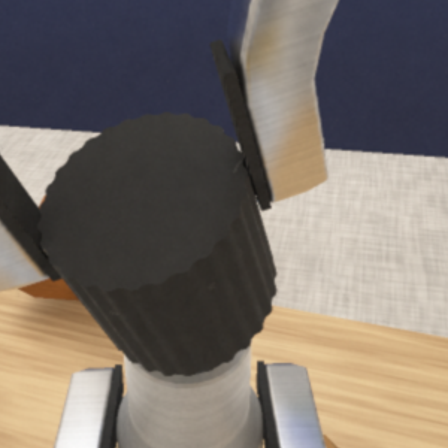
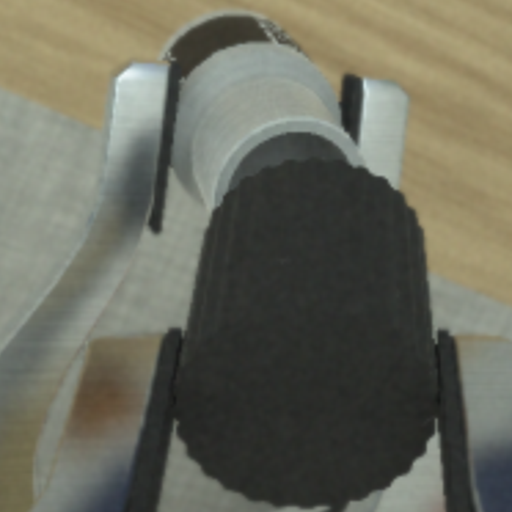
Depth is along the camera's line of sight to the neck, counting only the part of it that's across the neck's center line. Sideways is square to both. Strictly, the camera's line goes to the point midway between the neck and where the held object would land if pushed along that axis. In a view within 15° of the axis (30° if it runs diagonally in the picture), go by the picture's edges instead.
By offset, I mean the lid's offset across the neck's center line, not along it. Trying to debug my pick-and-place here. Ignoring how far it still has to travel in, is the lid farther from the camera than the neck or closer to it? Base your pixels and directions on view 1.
Closer
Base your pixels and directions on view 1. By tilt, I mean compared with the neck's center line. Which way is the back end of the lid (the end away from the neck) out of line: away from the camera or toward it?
Toward it
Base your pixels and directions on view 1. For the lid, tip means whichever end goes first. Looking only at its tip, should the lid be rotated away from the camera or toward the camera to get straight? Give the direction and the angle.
Toward the camera, 16°
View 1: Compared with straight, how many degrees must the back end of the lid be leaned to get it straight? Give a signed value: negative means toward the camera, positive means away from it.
+16°
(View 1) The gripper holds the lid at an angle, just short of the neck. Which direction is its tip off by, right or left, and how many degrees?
Right, 14 degrees
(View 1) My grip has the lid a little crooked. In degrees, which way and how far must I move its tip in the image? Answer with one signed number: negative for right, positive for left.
14°
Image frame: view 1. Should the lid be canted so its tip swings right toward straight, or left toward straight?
Left
